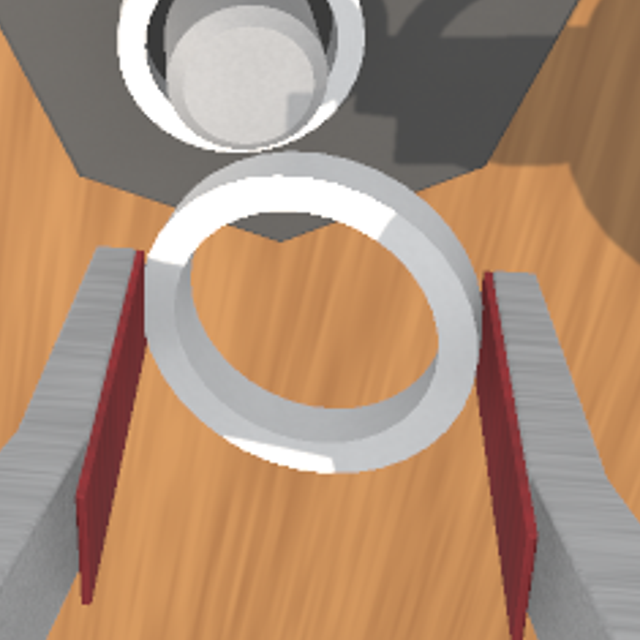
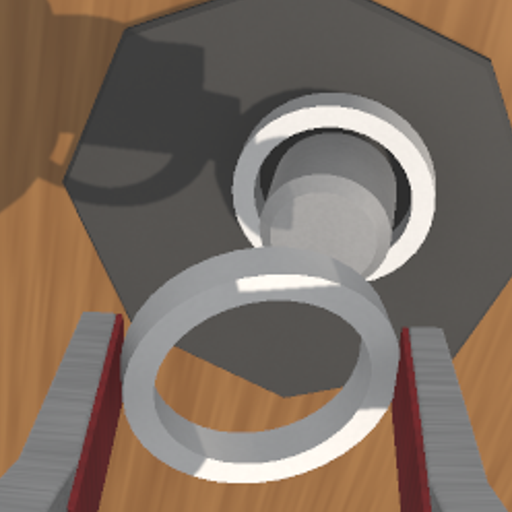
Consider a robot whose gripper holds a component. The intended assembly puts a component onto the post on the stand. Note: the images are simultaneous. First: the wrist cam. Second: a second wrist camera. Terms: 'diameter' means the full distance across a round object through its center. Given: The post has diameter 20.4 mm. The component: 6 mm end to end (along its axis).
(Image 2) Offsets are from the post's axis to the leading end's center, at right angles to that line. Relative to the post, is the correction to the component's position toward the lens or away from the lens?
Away from the lens

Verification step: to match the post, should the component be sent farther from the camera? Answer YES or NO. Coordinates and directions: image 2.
YES

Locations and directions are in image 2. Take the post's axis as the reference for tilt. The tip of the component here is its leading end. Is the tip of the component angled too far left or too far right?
Too far left

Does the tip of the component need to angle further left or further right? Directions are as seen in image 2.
Further right

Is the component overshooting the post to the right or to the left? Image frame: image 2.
left

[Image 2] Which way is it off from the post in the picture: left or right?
Left
